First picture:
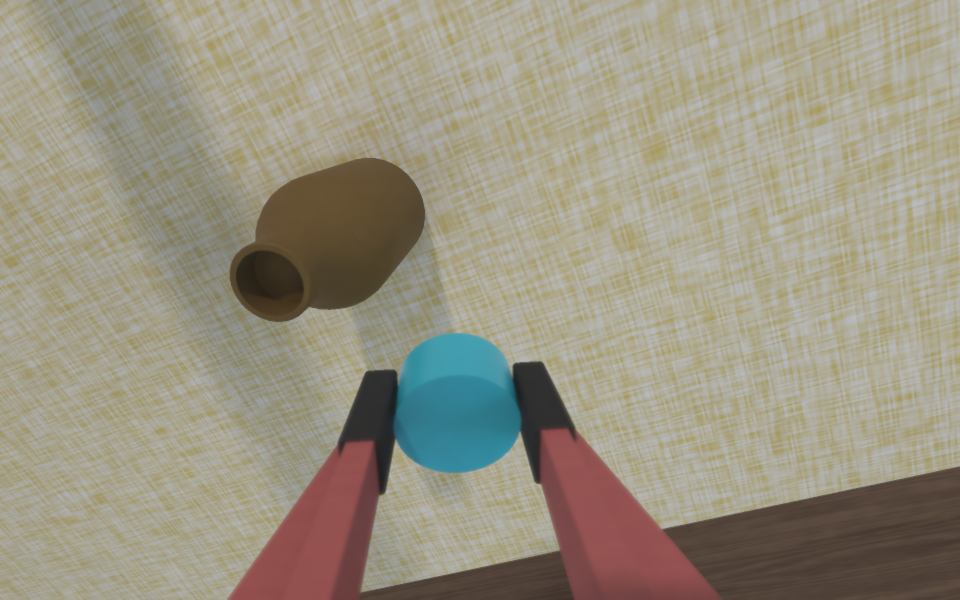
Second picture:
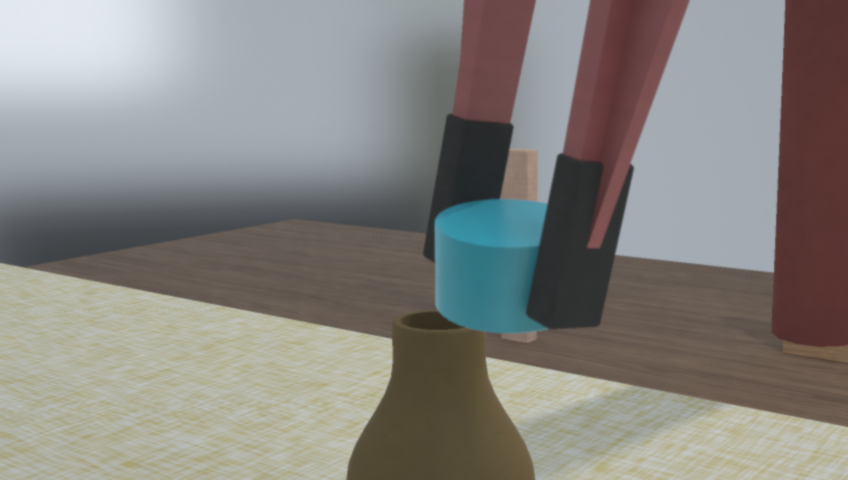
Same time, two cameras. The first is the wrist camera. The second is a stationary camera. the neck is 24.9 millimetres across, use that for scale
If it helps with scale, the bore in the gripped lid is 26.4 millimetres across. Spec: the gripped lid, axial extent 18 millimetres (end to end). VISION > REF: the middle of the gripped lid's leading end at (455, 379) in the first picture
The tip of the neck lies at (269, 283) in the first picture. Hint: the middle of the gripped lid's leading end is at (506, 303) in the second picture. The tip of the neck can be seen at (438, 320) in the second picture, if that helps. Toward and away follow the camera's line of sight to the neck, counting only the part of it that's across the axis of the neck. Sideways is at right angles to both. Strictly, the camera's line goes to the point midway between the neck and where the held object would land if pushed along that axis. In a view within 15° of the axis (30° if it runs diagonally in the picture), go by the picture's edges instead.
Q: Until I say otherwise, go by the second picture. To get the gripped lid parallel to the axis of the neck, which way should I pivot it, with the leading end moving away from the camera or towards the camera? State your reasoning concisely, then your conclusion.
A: Leading end at (506, 303)
10 mm back along its center line: (507, 258)
If it were straight, that would be at (506, 255)
The difference has a component of 1.7 px towards the camera
At about 0.92 px/mm, that's 1.7 / 0.92 = 1.8 mm
Its tail end leans asin(1.8 / 10) = 10° that way, so its leading end points away from the camera
Answer: towards

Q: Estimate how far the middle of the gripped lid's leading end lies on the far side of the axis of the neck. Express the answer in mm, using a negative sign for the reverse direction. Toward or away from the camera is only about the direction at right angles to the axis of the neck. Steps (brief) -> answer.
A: The second picture: leading end at (506, 303), neck at (438, 320)
The first picture: leading end at (455, 379), neck at (269, 283)
Let g be the gap along the axis, d the offset away from the second picture's camera, and s the offset to the right in the second picture
s ≈ 15.6 mm
In the second picture it looks 3.3 mm out along the axis: 0.97 g + 0.24 d - 0.01 s = 3.3
In the first picture it looks 46.7 mm across the axis (down is positive): -0.92 d - 0.4 s = 46.7
Solving: g = 17.8 mm, d = -57.5 mm
Answer: -57.5

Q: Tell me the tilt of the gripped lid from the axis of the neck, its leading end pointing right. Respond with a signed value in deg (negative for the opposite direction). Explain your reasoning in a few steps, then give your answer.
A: Leading end at (506, 303)
10 mm back along its center line: (507, 258)
If it were straight, that would be at (506, 255)
The difference has a component of 0.6 px right
At about 4.93 px/mm, that's 0.6 / 4.93 = 0.1 mm
Its tail end leans asin(0.1 / 10) = 1° that way, so its leading end points left
Answer: -1
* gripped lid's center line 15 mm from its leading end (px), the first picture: (457, 418)
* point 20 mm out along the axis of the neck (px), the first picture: (230, 311)
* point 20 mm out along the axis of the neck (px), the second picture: (438, 245)
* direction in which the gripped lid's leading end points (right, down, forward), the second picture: [0.01, 0.94, 0.34]
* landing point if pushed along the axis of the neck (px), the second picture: (506, 387)
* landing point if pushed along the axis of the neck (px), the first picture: (463, 347)
